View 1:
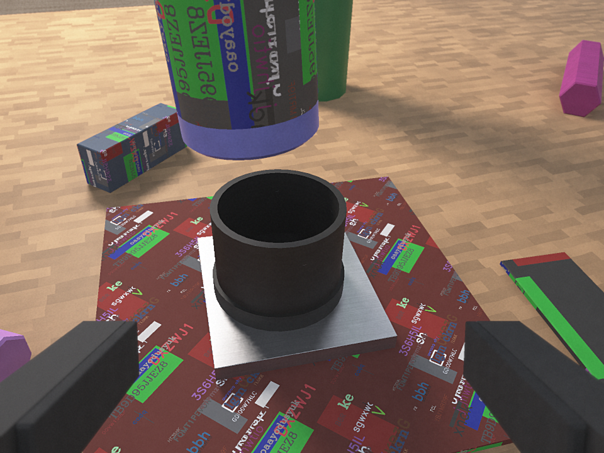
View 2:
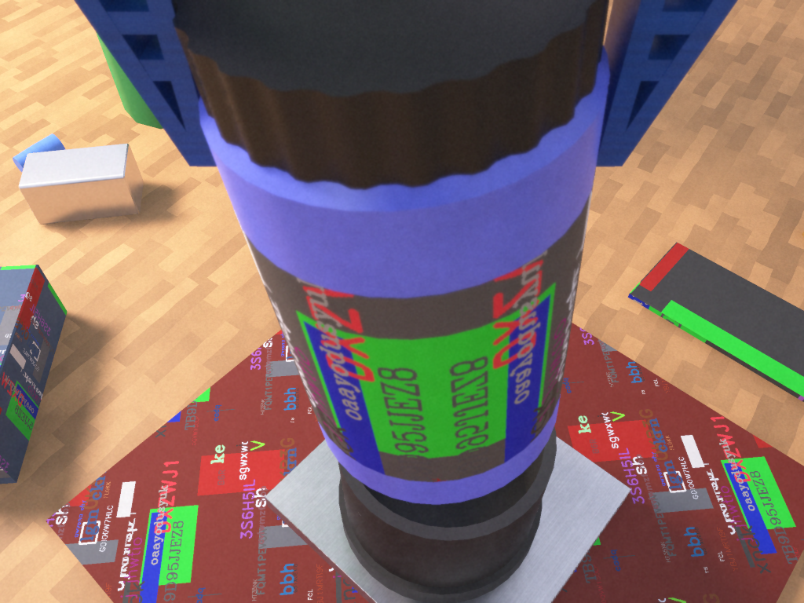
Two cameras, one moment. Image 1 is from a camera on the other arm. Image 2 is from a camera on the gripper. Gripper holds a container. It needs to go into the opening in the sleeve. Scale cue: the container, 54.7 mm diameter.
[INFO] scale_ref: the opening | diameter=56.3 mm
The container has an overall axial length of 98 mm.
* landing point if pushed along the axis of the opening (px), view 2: [431, 470]
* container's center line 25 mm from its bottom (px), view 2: [429, 328]
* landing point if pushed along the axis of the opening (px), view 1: [254, 213]
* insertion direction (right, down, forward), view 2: [0.00, 0.63, 0.78]

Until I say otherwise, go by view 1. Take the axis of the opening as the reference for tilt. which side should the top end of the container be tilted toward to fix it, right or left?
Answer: right
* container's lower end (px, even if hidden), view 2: [436, 392]
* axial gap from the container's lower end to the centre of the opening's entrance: 41 mm
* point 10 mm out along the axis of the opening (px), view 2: [447, 413]
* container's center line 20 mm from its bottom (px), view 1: [245, 82]
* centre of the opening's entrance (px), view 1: [278, 204]

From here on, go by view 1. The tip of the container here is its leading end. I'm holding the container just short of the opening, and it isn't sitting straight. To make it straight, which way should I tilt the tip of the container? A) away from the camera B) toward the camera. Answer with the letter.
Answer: A

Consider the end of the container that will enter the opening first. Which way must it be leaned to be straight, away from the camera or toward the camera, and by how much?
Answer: Away from the camera, 3.1°
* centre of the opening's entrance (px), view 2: [445, 430]
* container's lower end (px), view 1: [251, 131]
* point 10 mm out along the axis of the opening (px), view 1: [278, 186]

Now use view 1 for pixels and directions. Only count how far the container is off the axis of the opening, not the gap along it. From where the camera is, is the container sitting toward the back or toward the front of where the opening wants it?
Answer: front

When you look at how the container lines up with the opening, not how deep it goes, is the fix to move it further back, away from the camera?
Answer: Yes
